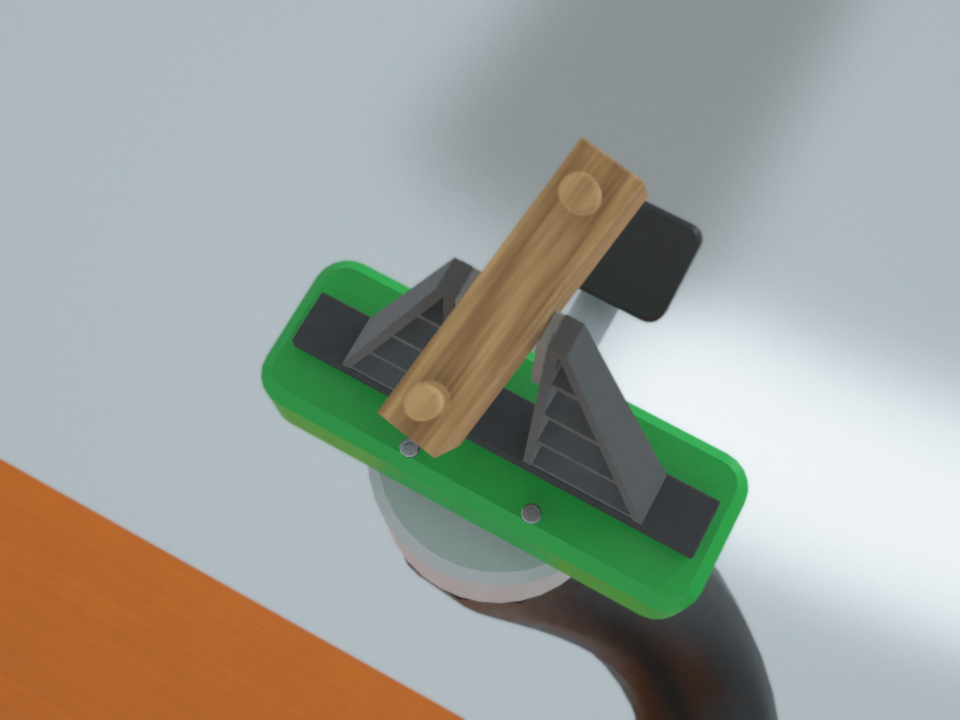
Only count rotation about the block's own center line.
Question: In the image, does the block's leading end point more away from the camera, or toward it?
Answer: Toward

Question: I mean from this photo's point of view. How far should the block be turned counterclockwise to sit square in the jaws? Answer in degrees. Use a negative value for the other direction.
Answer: +10
